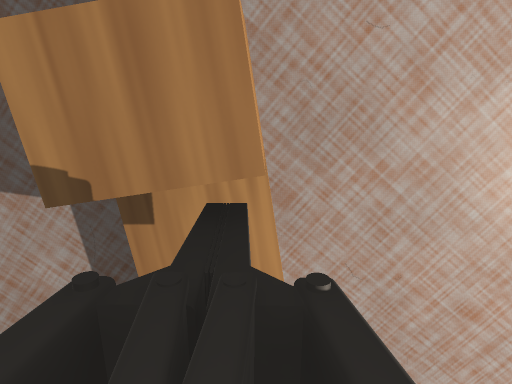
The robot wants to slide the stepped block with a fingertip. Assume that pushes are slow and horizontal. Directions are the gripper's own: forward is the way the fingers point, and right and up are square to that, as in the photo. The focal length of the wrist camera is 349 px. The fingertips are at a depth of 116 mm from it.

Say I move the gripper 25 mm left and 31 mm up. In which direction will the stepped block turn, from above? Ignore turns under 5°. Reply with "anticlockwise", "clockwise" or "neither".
neither
